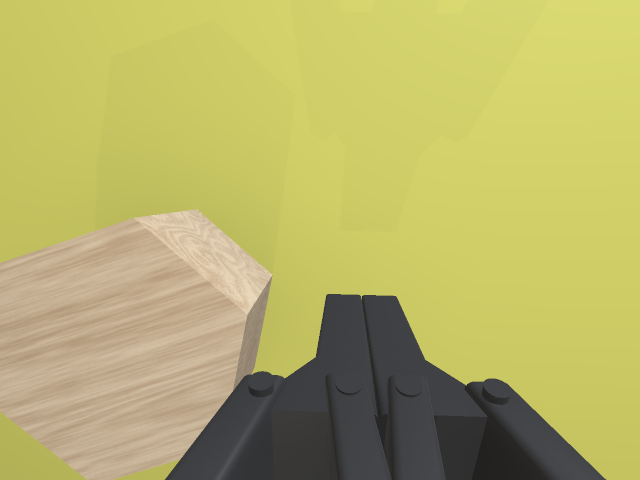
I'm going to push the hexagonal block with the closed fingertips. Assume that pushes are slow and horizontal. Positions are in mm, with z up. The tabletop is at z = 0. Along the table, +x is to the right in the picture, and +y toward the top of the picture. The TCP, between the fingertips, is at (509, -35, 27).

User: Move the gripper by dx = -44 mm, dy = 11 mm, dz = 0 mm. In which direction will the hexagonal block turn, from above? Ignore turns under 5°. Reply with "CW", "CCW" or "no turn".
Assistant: CCW
